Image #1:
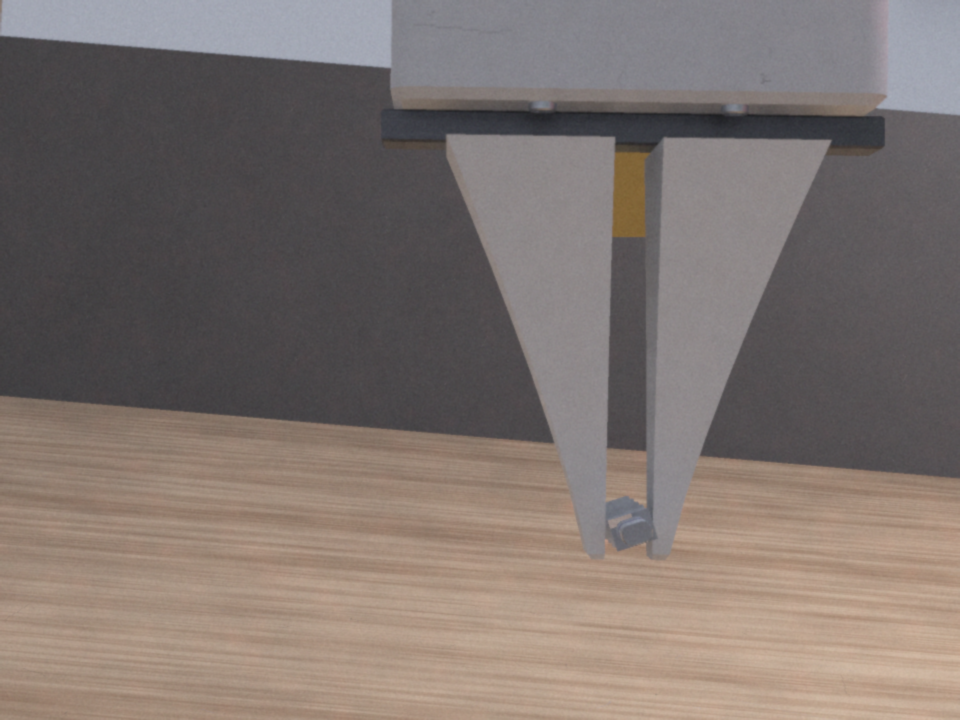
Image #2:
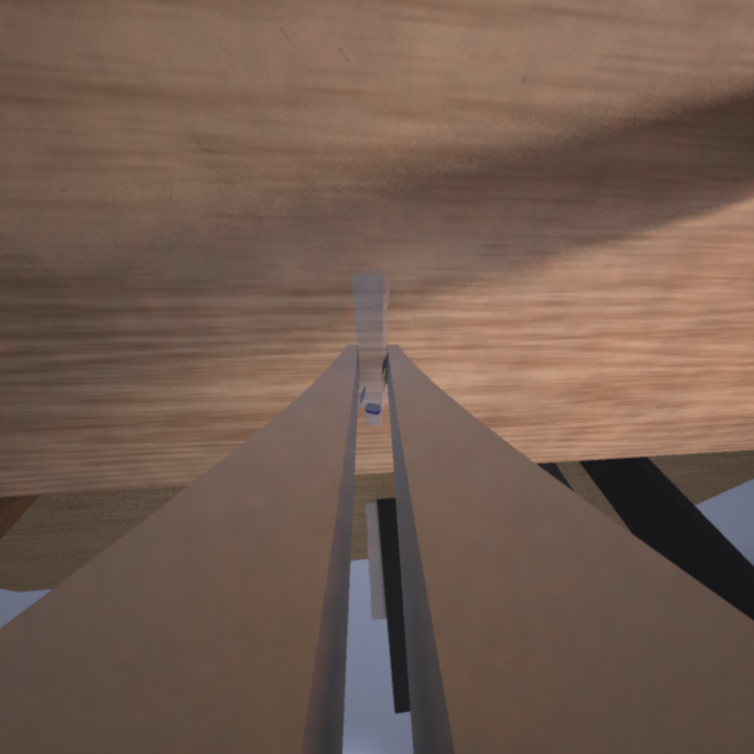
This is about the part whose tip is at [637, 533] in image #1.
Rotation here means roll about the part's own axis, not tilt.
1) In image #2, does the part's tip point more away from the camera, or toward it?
Away

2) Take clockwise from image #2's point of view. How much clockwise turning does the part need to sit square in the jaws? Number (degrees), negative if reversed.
-18.2
